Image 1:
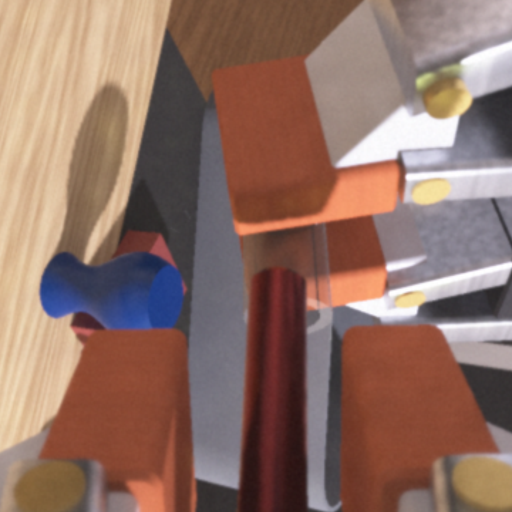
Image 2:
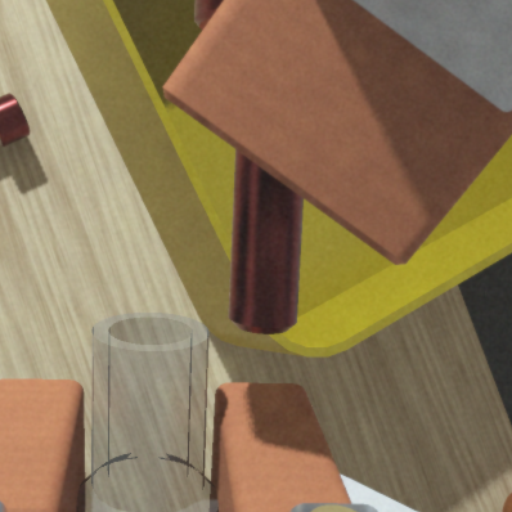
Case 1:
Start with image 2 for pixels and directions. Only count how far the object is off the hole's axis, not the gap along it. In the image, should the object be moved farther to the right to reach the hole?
No
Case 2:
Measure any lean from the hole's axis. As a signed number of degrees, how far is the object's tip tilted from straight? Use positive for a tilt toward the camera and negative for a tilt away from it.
+3°
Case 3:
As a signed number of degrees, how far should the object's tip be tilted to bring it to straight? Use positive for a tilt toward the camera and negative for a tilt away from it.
-3°
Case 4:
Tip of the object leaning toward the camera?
Yes
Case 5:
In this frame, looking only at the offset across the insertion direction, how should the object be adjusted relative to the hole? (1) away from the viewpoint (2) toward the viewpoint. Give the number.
2
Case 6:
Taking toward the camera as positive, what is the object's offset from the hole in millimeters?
-1.6 mm
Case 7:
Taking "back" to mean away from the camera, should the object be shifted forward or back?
forward
